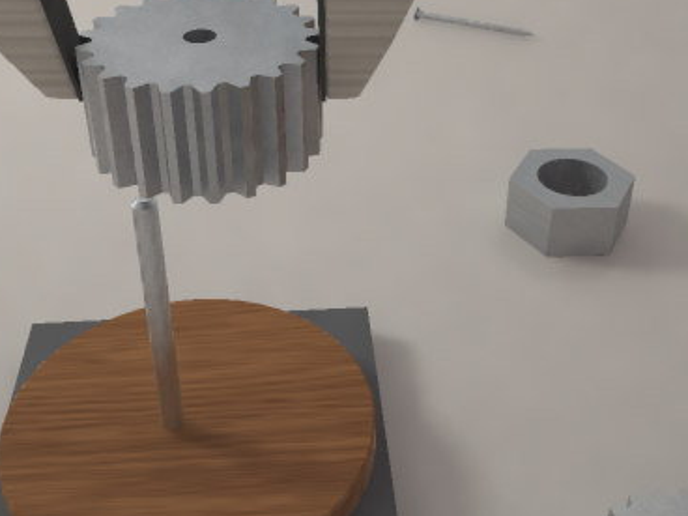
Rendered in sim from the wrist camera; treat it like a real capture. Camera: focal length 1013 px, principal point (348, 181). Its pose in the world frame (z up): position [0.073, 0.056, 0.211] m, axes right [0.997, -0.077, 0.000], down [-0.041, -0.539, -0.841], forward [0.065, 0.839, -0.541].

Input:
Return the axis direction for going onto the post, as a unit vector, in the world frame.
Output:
[0.00, 0.00, -1.00]
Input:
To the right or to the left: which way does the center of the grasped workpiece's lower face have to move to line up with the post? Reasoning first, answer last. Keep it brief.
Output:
Leading end at (208, 140), post at (143, 198)
Gap along the axis ≈ 24.9 mm
Pushed straight on, it lands at (217, 246)
Its miss has a component of 68.5 px to the right
Scale that way ≈ 4.84 px/mm
Offset = 68.5 / 4.84 = 14.2 mm
Final answer: left
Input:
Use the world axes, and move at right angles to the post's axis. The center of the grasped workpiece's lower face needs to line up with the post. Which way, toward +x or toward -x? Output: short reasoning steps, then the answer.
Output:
Move to the right ≈ -14.2 mm, along [0.99, 0.12, 0.00]
Move further from the camera ≈ 21.0 mm, along [-0.12, 0.99, 0.00]
x: -14.2 × 0.99 + 21.0 × -0.12 = -16.6 mm
Final answer: -x
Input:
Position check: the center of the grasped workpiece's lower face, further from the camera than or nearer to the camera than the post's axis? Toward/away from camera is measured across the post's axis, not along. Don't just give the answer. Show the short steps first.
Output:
Leading end at (208, 140), post at (143, 198)
Gap along the axis ≈ 24.9 mm
Pushed straight on, it lands at (217, 246)
Its miss has a component of 56.8 px nearer to the camera
Scale that way ≈ 2.7 px/mm
Offset = 56.8 / 2.7 = 21.0 mm
Final answer: nearer
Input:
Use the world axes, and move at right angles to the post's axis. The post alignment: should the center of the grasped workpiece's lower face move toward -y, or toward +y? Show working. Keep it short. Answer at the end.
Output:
Move to the right ≈ -14.2 mm, along [0.99, 0.12, 0.00]
Move further from the camera ≈ 21.0 mm, along [-0.12, 0.99, 0.00]
y: -14.2 × 0.12 + 21.0 × 0.99 = 19.1 mm
Final answer: +y
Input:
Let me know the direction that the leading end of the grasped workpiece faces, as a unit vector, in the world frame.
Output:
[0.00, 0.00, -1.00]
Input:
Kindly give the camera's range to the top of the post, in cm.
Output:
22.4 cm
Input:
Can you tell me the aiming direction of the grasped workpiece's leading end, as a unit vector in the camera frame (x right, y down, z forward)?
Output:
[0.00, 0.84, 0.54]
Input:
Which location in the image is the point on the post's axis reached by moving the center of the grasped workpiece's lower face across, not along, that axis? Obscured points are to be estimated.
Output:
(130, 96)
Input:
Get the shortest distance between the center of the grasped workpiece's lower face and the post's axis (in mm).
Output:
25.4
